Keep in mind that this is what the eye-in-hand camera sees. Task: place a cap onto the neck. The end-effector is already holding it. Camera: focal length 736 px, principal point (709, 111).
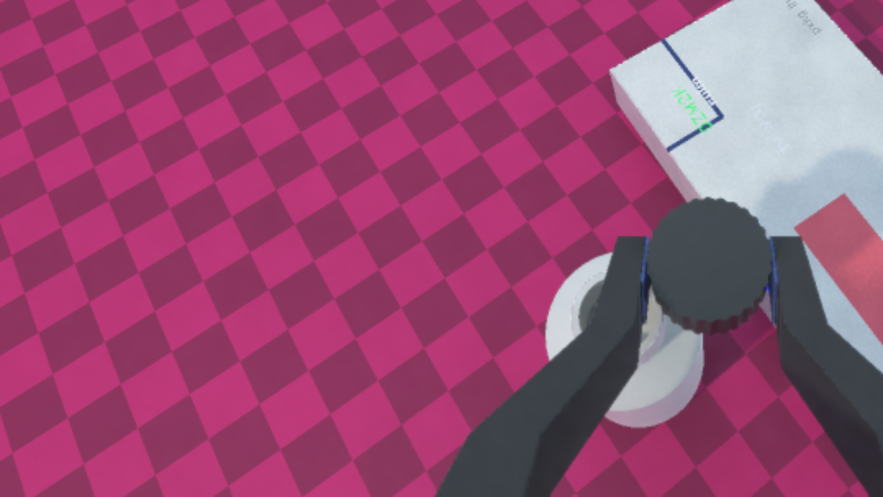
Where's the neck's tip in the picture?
(617, 313)
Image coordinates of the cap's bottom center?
(709, 275)
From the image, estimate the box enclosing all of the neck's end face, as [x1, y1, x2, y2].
[572, 269, 661, 360]
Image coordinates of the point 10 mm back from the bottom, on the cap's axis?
(709, 262)
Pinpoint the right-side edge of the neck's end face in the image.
(661, 313)
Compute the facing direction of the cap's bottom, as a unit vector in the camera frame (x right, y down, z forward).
[0.00, 0.46, 0.89]
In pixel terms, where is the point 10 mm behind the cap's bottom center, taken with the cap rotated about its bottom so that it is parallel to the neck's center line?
(709, 262)
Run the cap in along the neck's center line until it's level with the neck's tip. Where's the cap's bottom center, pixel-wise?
(709, 283)
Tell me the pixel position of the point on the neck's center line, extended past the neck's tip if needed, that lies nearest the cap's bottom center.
(613, 306)
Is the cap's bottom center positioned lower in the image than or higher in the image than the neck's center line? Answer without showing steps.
higher
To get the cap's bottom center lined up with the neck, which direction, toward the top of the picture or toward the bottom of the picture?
down
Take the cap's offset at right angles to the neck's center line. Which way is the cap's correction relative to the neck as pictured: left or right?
Left
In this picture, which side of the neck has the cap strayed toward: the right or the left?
It has strayed toward the right.
